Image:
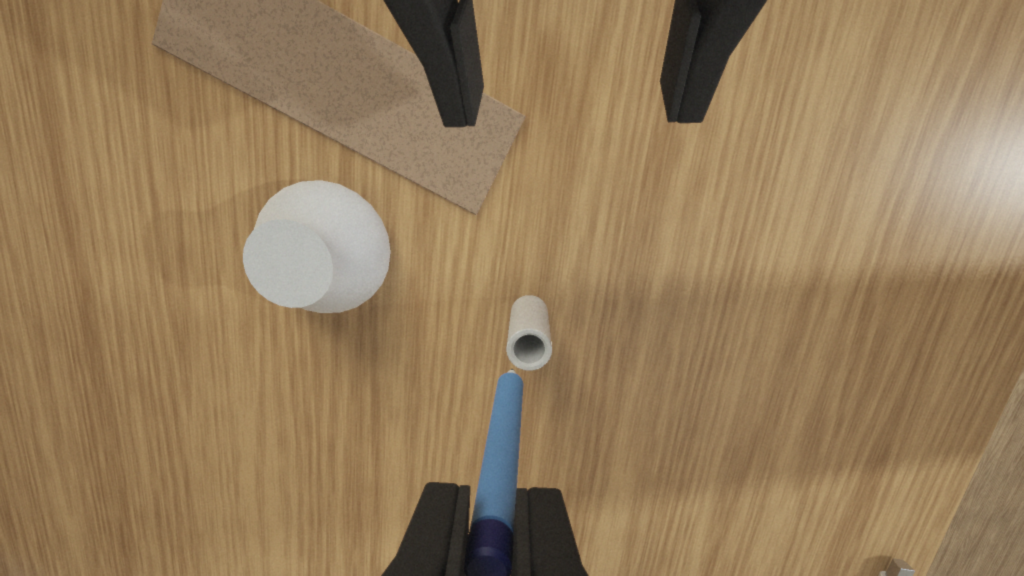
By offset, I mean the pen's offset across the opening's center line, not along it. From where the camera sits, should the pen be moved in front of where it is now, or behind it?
in front

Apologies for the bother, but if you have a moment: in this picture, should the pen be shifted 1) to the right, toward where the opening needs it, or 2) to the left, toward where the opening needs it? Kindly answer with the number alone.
1

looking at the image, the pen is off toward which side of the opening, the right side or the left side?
the left side

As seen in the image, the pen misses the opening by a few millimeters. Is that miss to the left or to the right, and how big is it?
To the left, 6 mm

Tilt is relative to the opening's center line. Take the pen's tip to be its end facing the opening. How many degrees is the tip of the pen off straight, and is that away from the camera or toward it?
2°, away from the camera

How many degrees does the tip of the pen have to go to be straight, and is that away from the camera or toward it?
2°, toward the camera
